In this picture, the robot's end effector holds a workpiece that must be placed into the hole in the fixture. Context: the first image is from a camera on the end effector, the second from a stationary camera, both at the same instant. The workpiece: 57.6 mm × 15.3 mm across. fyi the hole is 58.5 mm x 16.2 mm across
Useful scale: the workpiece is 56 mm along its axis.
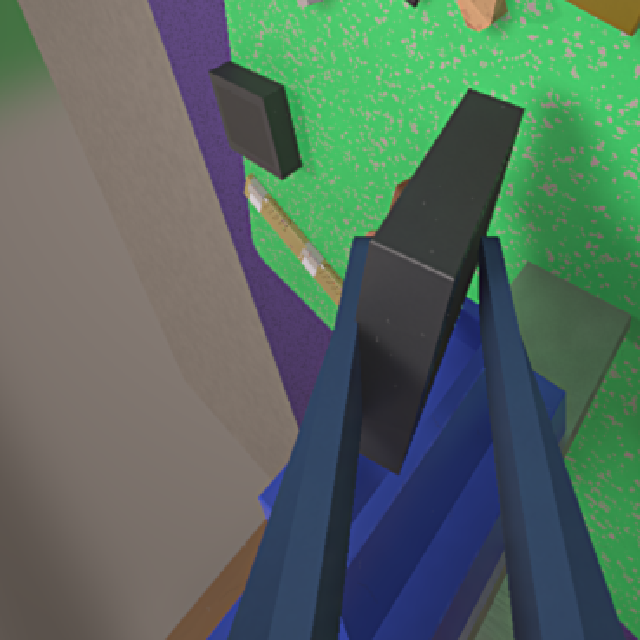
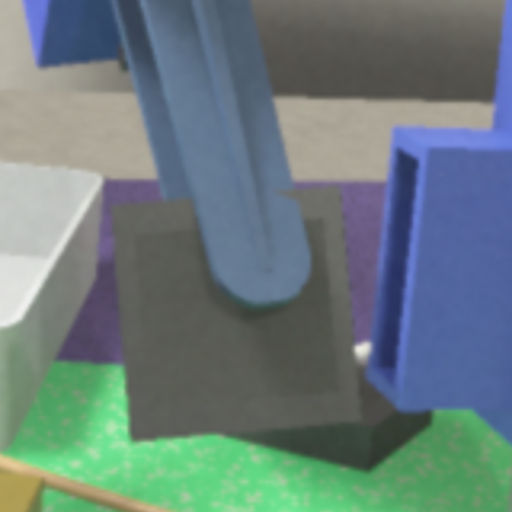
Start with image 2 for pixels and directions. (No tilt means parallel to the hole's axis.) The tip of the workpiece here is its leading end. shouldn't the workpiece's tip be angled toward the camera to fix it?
no

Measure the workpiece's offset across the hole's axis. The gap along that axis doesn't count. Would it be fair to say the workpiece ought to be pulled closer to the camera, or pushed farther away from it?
pulled

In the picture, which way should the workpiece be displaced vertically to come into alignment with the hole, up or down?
Up

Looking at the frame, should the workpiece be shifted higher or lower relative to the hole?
Higher

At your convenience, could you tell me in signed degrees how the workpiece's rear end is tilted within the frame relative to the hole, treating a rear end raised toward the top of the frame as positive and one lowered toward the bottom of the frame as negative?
-5.5°
